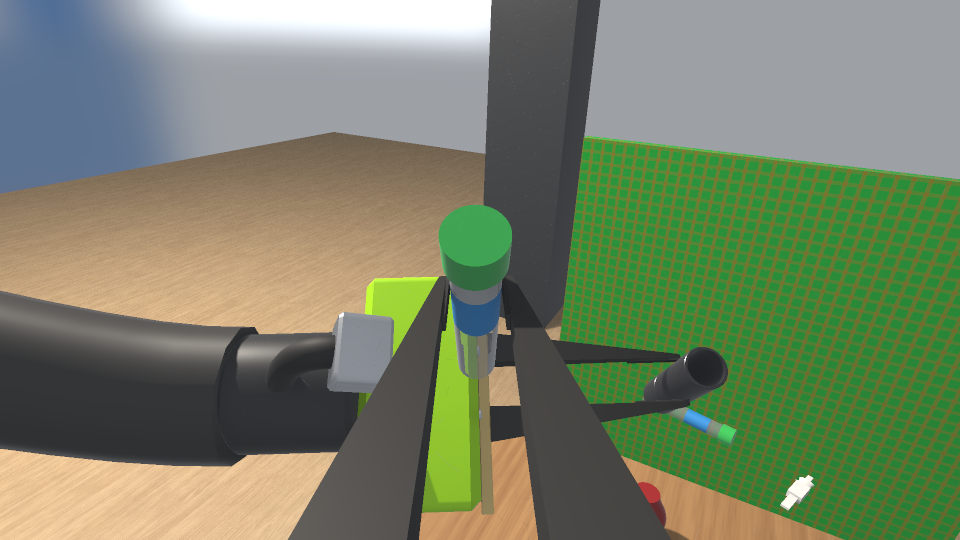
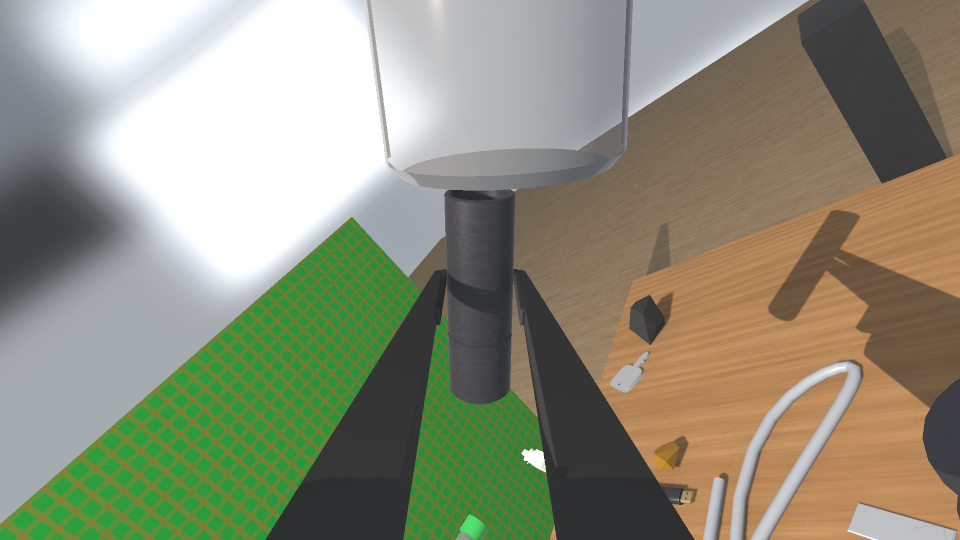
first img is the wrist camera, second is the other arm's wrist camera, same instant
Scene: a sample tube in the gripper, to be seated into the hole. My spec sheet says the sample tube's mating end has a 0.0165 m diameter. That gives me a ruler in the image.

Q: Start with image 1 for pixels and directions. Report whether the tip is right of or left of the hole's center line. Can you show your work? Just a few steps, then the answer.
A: Tip at (476, 361), hole at (706, 367)
Gap along the axis ≈ 29.7 mm
Pushed straight in, it lands at (476, 377)
Its miss has a component of 230.6 px left
Scale that way ≈ 1.99 px/mm
Offset = 230.6 / 1.99 = 115.9 mm
Answer: left

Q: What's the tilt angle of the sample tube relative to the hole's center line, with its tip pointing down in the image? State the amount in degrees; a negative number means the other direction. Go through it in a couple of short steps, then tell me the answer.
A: Tip at (476, 361)
50 mm back along its center line: (476, 315)
If it were straight, that would be at (476, 324)
The difference has a component of 8.5 px up in the image
At about 2.64 px/mm, that's 8.5 / 2.64 = 3.2 mm
Its rear end leans asin(3.2 / 50) = 4° that way, so its tip points down in the image
Answer: 4

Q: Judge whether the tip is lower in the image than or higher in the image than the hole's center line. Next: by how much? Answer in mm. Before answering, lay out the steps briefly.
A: Tip at (476, 361), hole at (706, 367)
Gap along the axis ≈ 29.7 mm
Pushed straight in, it lands at (476, 377)
Its miss has a component of 10.5 px down in the image
Scale that way ≈ 1.98 px/mm
Offset = 10.5 / 1.98 = 5.3 mm
Answer: lower, 5.3 mm

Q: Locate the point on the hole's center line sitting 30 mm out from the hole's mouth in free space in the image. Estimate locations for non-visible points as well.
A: (733, 350)

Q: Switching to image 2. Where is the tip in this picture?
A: (504, 165)

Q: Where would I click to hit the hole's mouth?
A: (479, 192)

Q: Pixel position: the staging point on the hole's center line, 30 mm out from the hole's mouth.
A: (479, 88)

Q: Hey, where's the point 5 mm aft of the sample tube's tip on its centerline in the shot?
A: (501, 90)

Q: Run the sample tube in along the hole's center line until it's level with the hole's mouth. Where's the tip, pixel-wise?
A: (498, 485)

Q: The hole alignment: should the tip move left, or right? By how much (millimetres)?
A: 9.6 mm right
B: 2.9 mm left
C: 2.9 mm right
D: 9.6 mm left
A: B

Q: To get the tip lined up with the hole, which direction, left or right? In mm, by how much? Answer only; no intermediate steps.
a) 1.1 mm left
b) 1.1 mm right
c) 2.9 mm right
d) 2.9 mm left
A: d
